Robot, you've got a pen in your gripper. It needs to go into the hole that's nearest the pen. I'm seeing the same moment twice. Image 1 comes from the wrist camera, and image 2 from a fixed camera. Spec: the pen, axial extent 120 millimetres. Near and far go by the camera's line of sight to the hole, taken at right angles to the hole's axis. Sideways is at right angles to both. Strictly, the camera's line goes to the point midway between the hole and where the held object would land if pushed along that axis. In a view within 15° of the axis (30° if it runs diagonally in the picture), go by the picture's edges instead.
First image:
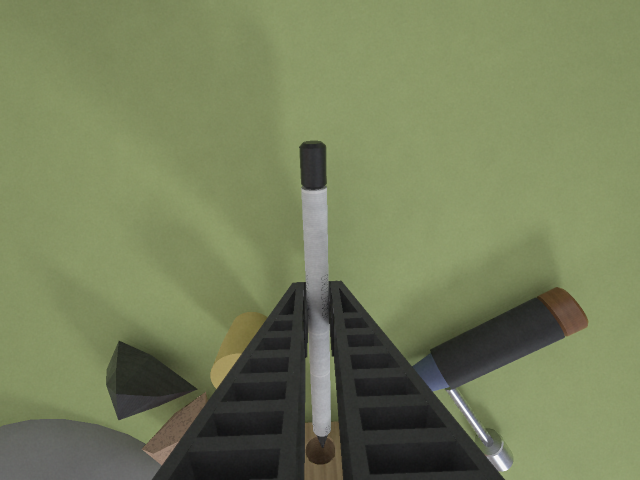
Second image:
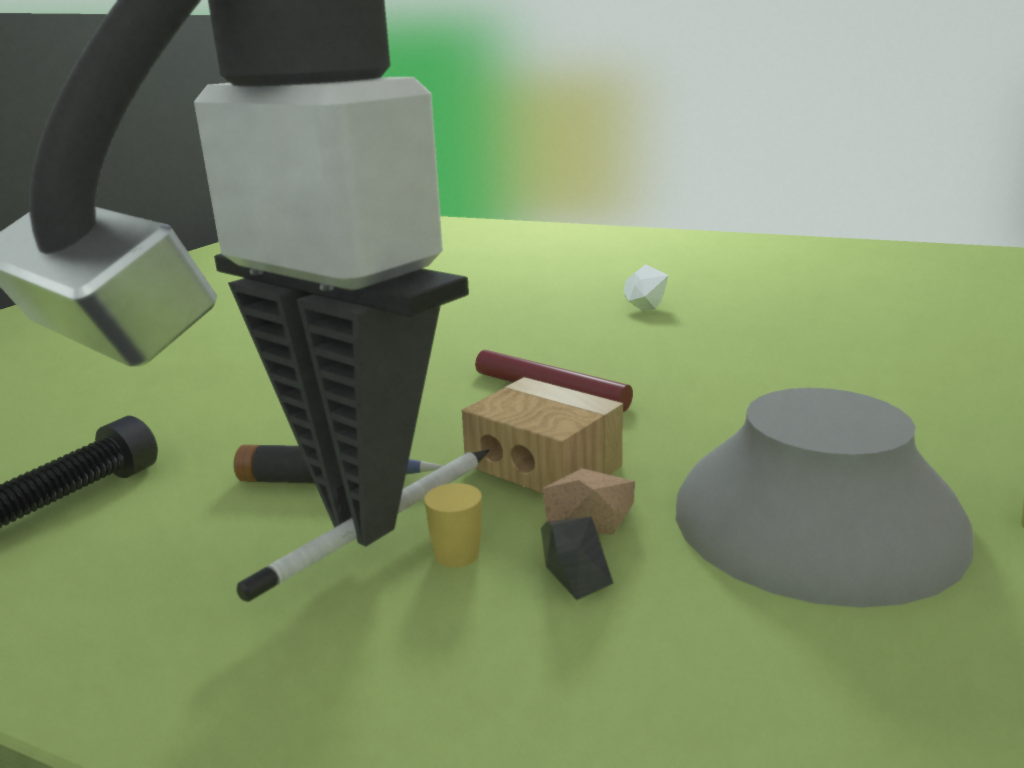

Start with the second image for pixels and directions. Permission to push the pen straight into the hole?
Yes. It's lined up and straight, so guide it straight in.
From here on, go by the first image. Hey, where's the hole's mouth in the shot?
(320, 449)
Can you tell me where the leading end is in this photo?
(322, 447)
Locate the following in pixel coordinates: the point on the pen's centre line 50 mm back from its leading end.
(319, 351)
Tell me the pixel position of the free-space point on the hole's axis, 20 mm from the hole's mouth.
(318, 414)
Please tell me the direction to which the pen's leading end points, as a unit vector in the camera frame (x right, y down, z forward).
[0.02, 0.91, 0.42]
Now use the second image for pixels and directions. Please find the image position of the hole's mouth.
(491, 449)
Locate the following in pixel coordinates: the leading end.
(489, 449)
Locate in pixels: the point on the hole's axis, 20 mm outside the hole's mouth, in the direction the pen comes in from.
(458, 467)
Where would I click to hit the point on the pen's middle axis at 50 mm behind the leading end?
(402, 500)
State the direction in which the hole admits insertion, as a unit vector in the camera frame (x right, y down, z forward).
[0.63, -0.32, 0.71]
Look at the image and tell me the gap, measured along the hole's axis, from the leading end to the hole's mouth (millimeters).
0 mm
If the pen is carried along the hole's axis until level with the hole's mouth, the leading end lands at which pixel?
(489, 449)
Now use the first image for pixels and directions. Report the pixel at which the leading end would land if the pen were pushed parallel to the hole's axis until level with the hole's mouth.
(322, 447)
